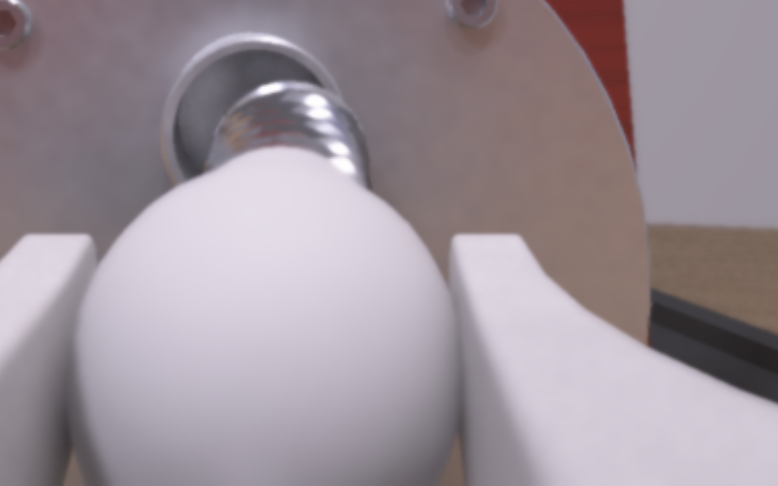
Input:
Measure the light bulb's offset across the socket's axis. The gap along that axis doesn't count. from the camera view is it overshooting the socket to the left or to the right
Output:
to the right
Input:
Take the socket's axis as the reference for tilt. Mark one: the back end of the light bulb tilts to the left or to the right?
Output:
left
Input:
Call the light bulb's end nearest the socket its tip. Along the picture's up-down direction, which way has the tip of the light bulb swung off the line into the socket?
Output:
Upward
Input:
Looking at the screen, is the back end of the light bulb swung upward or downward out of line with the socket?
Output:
downward
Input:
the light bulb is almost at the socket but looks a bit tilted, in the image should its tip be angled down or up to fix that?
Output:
its tip should be angled down.
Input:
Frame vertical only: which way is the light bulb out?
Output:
Toward the bottom
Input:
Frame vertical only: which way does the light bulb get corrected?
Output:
Toward the top
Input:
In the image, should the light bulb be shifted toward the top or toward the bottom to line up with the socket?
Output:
Toward the top
